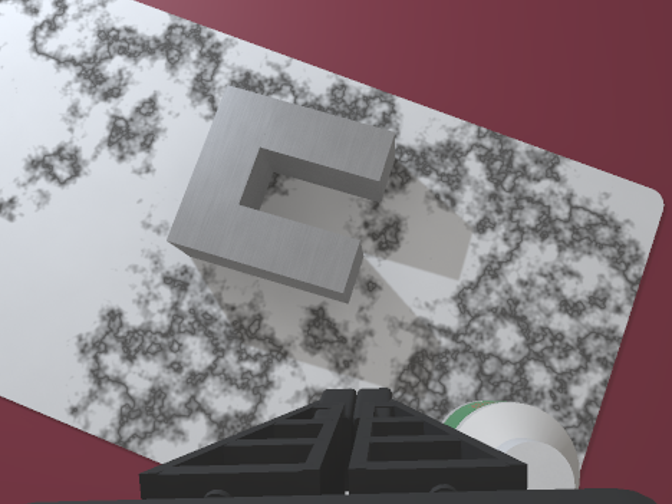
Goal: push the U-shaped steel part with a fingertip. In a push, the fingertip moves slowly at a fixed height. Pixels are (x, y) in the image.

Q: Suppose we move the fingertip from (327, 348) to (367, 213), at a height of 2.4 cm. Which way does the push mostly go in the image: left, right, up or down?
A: up

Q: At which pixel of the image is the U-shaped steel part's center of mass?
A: (280, 194)

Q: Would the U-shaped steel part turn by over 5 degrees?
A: Yes.
